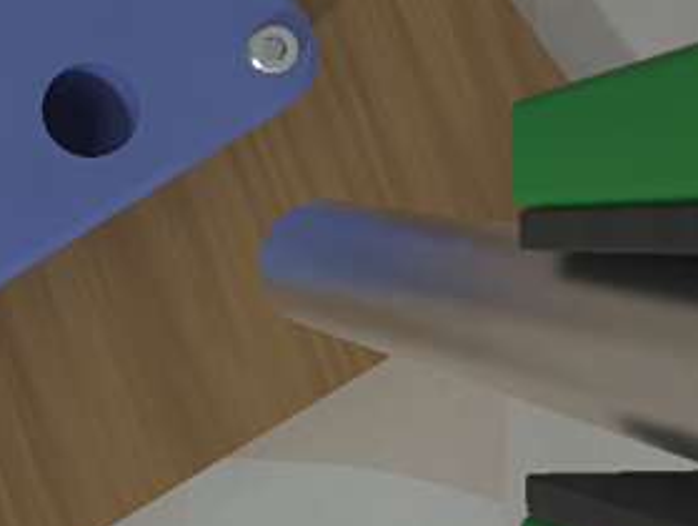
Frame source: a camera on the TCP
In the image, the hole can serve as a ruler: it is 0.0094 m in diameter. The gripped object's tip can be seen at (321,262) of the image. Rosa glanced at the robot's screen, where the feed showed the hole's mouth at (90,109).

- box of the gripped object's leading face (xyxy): [258, 198, 382, 325]
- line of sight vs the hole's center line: 16.3°
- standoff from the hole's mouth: 25.8 mm
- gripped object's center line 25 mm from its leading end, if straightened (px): (567,251)
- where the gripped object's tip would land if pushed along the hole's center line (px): (196,268)

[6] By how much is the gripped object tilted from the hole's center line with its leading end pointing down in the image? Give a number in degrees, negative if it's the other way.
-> -11.5

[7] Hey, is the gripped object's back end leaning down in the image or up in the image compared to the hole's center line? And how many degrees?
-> down, 11.5°

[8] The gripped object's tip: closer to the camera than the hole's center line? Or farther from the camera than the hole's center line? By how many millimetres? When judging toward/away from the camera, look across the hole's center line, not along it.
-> farther, 4.6 mm

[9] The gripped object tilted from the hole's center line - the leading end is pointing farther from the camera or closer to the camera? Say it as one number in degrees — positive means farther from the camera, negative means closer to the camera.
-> -4.8

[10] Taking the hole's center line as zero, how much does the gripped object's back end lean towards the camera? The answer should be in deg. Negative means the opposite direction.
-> -4.8
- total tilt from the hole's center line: 12.5°
